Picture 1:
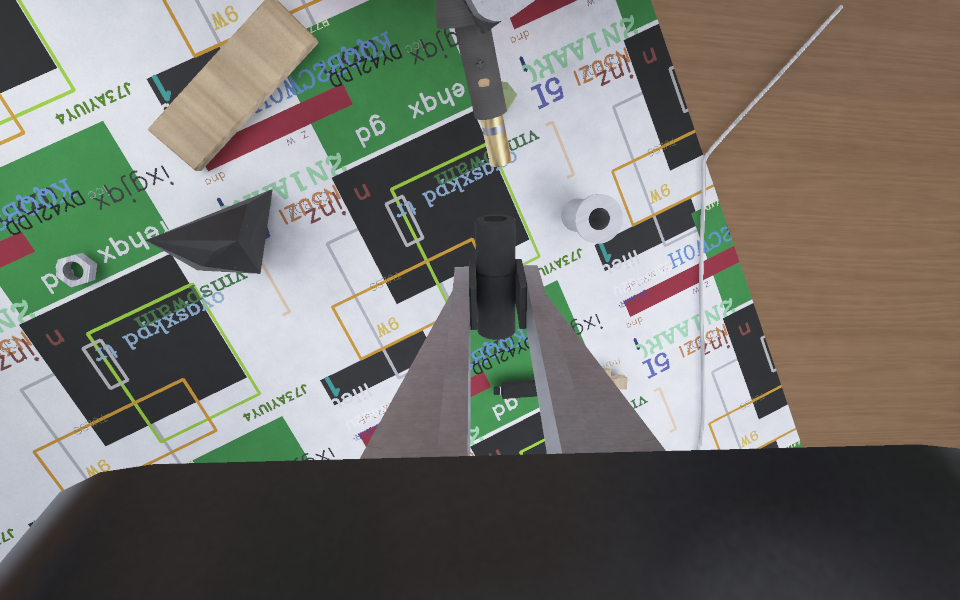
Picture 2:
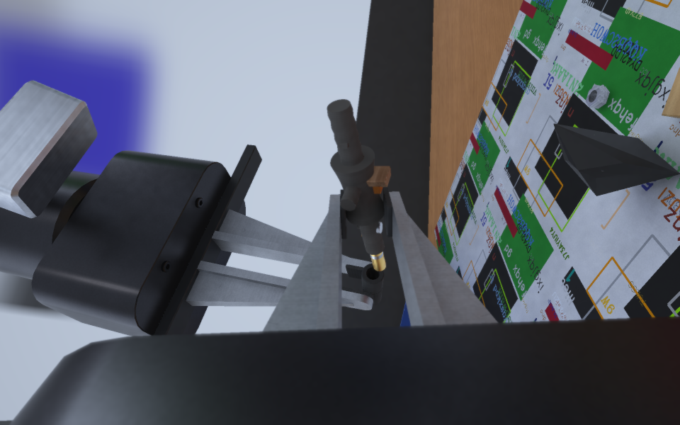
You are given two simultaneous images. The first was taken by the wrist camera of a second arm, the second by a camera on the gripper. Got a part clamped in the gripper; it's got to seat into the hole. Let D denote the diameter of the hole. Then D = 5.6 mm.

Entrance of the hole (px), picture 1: (495, 218)
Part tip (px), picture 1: (500, 162)
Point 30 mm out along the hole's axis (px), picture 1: (493, 76)
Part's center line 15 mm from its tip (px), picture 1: (486, 95)
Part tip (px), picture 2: (379, 266)
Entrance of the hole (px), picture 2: (372, 273)
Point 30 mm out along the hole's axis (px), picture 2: (374, 239)
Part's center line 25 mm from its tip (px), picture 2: (368, 221)
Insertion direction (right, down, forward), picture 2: [0.05, 0.52, 0.85]
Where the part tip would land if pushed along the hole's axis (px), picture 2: (378, 278)
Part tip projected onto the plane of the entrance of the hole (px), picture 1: (501, 215)
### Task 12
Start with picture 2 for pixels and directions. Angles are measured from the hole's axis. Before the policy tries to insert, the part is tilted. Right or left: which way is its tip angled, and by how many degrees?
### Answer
Right, 11.8 degrees
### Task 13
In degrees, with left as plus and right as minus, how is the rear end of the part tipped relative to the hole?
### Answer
+11.8°
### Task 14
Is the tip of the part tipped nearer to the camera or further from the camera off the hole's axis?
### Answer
Nearer
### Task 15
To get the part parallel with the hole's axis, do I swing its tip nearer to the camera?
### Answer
No
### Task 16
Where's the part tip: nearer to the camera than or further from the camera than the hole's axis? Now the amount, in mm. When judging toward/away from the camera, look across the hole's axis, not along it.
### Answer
2 mm nearer
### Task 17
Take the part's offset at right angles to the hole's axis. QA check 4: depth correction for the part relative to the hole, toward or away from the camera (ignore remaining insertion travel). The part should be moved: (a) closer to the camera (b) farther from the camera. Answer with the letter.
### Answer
b
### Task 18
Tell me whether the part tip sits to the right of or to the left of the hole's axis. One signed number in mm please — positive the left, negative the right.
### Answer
-3
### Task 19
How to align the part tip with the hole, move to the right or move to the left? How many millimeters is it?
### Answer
3 mm left
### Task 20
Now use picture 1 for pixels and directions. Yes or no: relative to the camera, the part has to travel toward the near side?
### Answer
Yes
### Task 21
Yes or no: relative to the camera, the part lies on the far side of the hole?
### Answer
Yes
